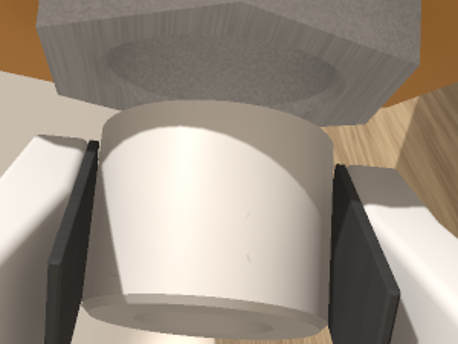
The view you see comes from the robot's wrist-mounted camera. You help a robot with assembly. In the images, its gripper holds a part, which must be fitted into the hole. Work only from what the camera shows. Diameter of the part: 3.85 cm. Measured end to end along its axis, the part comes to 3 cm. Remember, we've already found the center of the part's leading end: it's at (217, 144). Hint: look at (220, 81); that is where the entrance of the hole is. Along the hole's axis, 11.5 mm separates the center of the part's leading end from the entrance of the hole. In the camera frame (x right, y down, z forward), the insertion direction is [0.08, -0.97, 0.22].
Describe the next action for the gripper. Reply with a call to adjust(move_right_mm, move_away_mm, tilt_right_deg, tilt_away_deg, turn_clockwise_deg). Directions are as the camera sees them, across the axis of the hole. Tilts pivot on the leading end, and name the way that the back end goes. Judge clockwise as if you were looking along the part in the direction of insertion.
adjust(-0.4, 1.8, 0, 5, 0)
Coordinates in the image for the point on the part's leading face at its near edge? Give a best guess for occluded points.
(220, 100)
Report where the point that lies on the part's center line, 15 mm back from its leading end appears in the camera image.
(210, 231)
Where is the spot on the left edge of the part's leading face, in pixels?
(102, 135)
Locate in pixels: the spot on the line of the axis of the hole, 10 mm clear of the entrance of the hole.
(215, 137)
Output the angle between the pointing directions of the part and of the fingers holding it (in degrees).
51
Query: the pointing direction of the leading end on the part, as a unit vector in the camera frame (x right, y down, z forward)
[0.08, -0.95, 0.30]
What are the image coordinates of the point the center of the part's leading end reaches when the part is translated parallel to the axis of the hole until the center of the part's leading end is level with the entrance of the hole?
(222, 78)
